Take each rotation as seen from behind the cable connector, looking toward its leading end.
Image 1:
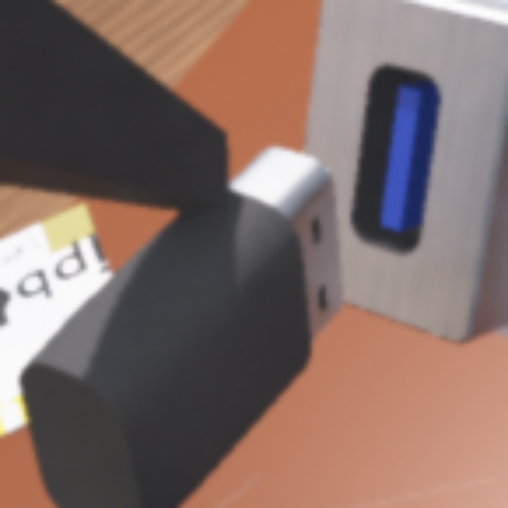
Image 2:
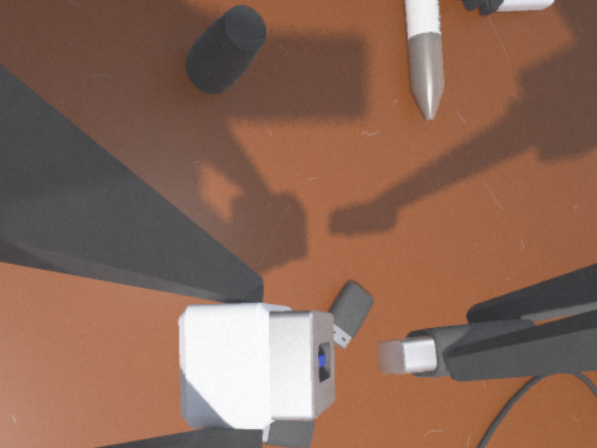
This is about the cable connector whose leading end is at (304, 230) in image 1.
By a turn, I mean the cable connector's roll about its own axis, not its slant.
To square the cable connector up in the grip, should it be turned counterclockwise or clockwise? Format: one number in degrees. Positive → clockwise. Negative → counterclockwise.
-23.6

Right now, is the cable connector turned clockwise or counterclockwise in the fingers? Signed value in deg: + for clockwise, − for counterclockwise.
23.6
